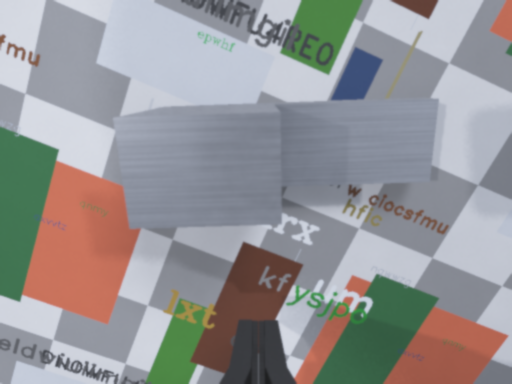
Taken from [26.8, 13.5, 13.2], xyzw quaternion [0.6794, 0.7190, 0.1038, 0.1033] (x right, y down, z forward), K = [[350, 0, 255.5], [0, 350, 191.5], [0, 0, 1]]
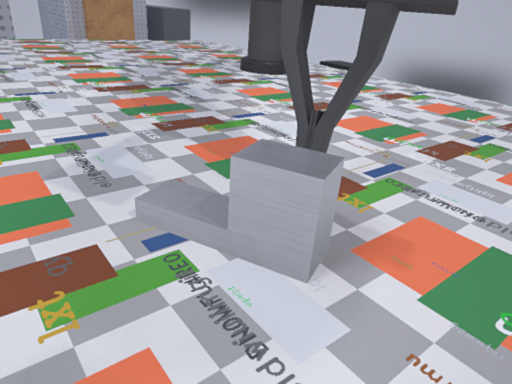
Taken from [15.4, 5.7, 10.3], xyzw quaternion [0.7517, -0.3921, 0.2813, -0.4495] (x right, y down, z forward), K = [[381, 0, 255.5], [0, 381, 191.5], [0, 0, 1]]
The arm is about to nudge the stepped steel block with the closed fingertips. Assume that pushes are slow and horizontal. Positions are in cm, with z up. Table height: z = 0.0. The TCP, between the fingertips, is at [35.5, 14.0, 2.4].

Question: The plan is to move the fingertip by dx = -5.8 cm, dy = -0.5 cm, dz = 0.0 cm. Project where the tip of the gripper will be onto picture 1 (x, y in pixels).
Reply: [253, 180]

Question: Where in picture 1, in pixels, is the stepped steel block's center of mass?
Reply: [253, 151]

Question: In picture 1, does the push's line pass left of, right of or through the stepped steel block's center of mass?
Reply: Through it

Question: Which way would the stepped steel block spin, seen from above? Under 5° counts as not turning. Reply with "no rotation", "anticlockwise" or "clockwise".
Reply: no rotation
